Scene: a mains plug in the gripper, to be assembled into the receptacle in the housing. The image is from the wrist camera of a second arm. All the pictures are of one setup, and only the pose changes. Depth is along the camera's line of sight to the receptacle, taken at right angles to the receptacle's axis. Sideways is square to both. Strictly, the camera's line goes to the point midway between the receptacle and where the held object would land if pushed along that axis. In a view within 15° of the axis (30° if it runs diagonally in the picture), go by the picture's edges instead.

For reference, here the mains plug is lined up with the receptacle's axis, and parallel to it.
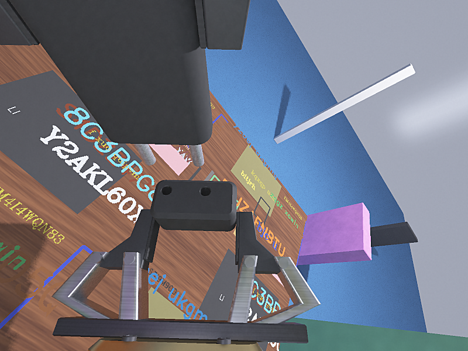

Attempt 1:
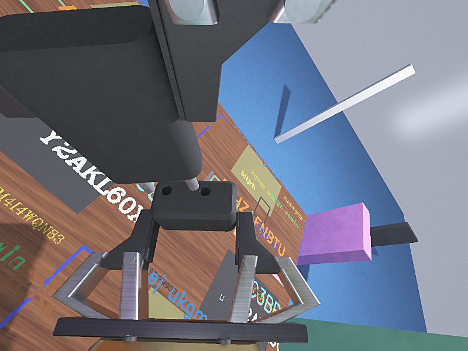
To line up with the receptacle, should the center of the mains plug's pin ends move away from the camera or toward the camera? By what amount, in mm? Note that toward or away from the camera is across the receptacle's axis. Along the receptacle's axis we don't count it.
Away, 2.6 mm
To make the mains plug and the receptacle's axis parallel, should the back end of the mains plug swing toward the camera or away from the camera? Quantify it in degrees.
Away, 1°
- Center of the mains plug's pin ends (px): (172, 188)
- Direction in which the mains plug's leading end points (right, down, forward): [0.04, 0.47, 0.88]

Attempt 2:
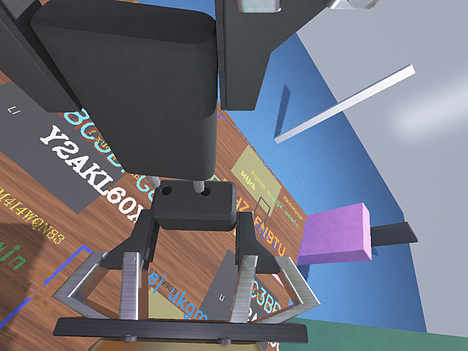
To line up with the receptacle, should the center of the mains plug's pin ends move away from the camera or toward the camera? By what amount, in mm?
Away, 3.0 mm
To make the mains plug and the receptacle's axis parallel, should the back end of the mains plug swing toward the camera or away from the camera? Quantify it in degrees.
Away, 2°
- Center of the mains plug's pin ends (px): (177, 186)
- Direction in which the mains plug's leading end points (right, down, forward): [-0.08, 0.51, 0.86]

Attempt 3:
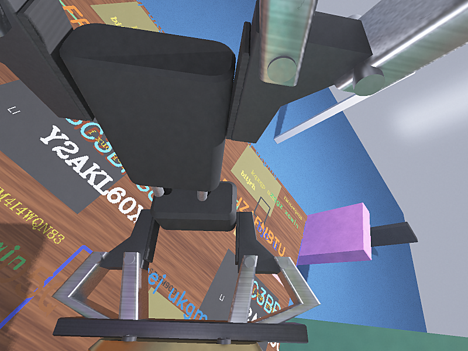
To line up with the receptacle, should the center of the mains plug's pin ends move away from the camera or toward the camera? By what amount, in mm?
Away, 5.3 mm
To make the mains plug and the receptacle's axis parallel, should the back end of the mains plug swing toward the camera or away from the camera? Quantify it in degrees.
Away, 3°
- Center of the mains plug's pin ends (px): (180, 195)
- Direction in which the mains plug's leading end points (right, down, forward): [-0.12, 0.51, 0.85]

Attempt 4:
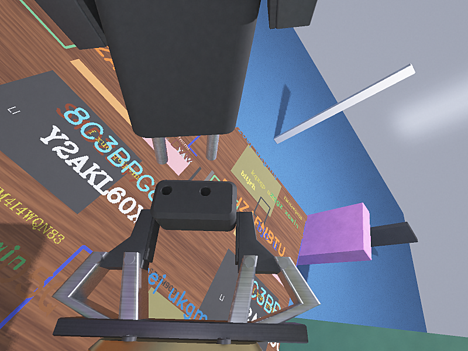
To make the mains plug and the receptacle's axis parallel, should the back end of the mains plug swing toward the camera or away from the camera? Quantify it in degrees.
Toward, 1°
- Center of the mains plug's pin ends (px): (187, 159)
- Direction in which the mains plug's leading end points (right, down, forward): [-0.15, 0.58, 0.80]
